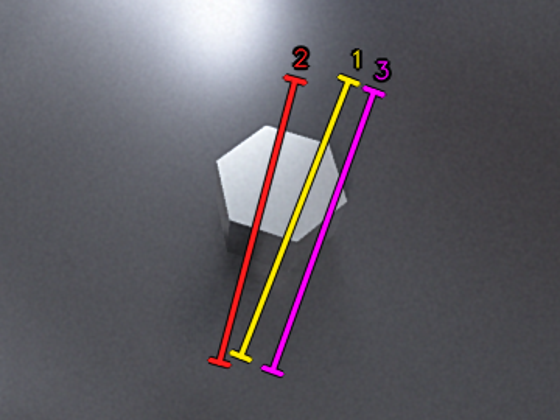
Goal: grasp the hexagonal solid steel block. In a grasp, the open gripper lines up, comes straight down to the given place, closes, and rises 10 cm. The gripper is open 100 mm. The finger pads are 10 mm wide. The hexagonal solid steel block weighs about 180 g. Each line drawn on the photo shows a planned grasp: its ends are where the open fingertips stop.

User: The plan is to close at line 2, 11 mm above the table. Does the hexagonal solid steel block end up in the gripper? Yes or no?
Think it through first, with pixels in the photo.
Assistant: Open fingertips: [219, 362] and [295, 80]
Way in: clear.
The fingers overlap it by 11 mm from their tips.
Width at the pads: 34 mm
Once gripped, the pads press on it head-on.
Weight: about 180 g
Center of mass: [277, 198], 4 mm horizontally from the middle of where it's gripped
The pads can hold that.
Answer: Yes
